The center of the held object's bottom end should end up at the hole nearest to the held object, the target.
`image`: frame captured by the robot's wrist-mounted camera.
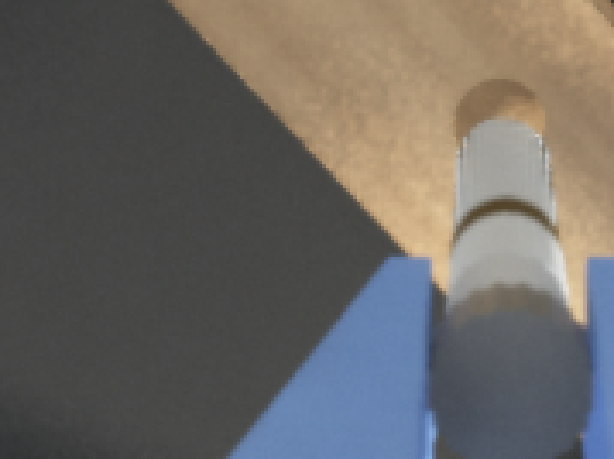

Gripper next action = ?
It's lined up and straight, so guide it straight in.
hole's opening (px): (499, 124)
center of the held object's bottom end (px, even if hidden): (502, 161)
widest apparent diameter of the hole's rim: 92 px
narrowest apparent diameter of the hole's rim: 90 px
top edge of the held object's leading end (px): (502, 120)
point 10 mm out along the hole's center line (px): (500, 143)
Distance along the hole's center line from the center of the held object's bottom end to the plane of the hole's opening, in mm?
Unclear from nearly end-on: about 3 to 26 mm. A look from the side would help.
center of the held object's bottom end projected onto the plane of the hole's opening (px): (501, 127)
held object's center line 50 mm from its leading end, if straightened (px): (507, 303)
